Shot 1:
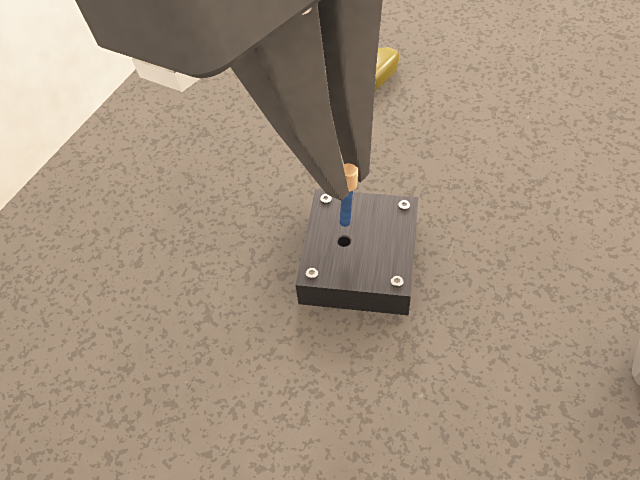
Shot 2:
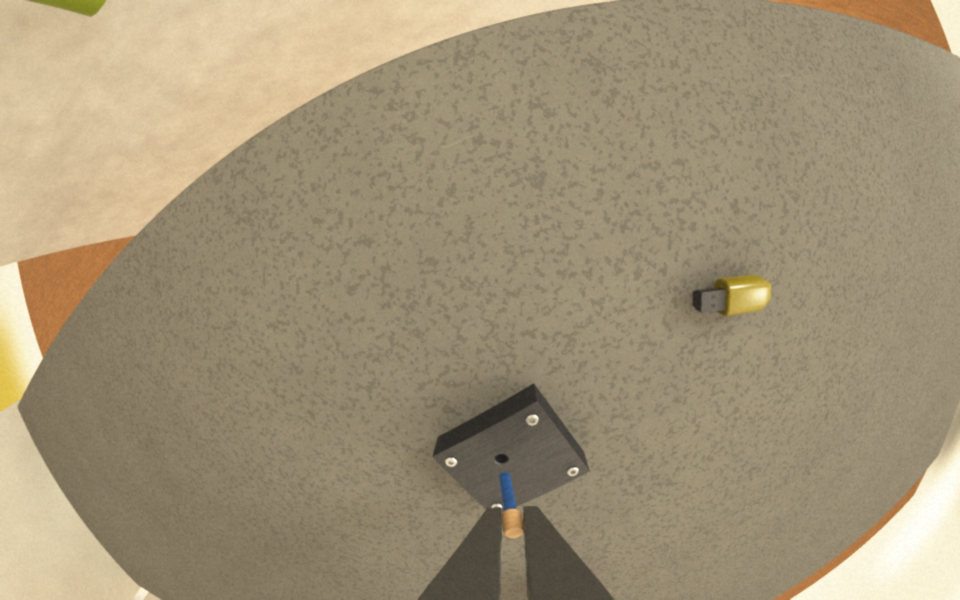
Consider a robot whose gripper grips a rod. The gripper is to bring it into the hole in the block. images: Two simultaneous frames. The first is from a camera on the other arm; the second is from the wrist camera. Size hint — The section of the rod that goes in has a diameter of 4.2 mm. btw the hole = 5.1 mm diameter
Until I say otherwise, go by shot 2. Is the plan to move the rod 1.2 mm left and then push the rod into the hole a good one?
No. Swing the rod's back end 6° left, pivoting on its tip. Then make that move, and guide it straight in.
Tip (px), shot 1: (344, 222)
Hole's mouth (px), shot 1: (344, 240)
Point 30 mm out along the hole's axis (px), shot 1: (342, 190)
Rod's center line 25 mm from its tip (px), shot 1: (348, 174)
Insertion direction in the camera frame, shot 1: [0.05, 0.60, 0.80]
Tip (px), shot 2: (504, 475)
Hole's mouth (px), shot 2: (501, 459)
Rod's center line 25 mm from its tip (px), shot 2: (513, 526)
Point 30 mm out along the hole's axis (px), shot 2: (500, 515)
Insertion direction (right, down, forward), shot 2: [0.05, -0.25, 0.97]
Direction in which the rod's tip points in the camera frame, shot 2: [-0.05, -0.25, 0.97]
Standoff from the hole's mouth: 10.1 mm
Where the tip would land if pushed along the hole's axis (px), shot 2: (504, 458)
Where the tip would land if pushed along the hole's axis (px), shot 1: (345, 238)
